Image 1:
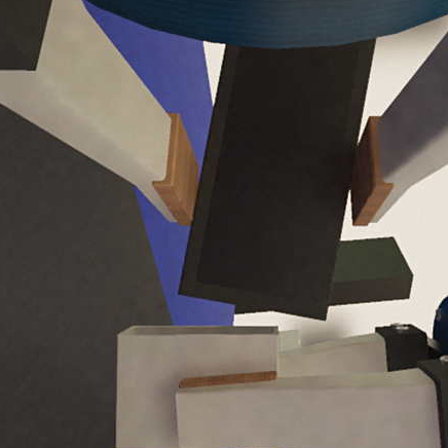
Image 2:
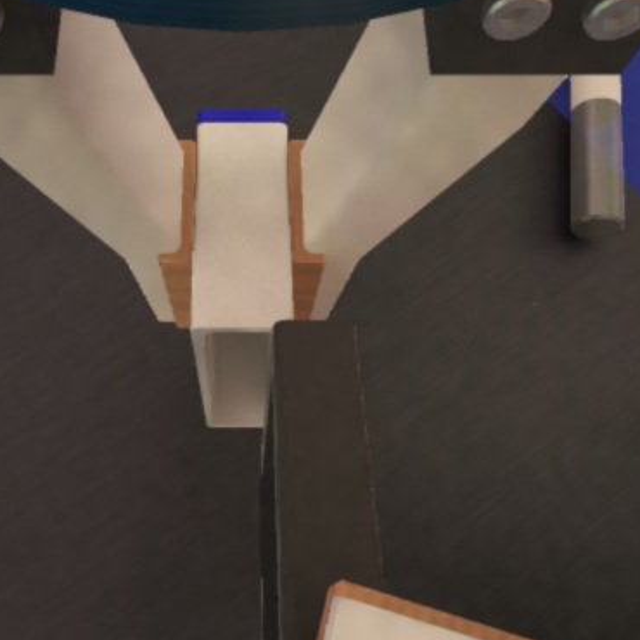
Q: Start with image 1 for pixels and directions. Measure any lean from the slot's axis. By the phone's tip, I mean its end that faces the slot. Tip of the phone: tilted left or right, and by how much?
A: Left by 10°
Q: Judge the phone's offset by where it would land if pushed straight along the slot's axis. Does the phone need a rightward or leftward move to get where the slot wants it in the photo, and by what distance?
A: Leftward, 16.8 mm
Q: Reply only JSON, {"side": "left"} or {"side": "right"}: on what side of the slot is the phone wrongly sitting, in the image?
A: {"side": "right"}
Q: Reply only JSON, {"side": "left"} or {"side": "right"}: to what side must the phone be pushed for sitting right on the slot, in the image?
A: {"side": "left"}
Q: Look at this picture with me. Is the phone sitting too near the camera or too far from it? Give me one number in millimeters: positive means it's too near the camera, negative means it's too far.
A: +10.4 mm
